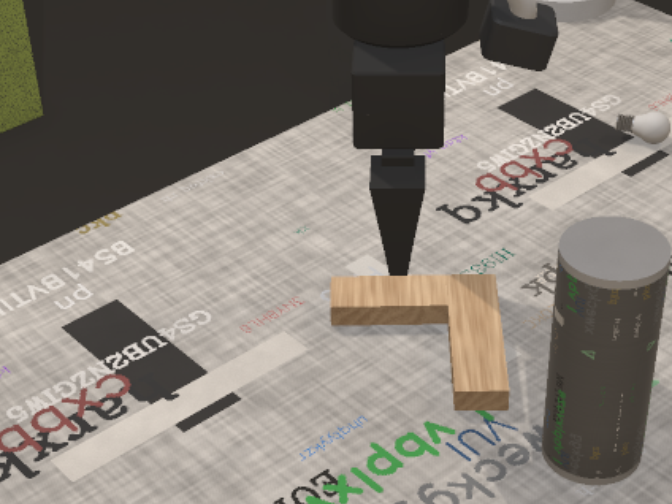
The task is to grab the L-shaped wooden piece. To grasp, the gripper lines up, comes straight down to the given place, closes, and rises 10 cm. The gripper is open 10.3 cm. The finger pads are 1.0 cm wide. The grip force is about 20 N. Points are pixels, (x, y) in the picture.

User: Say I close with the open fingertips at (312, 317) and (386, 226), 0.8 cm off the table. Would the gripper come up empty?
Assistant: Yes
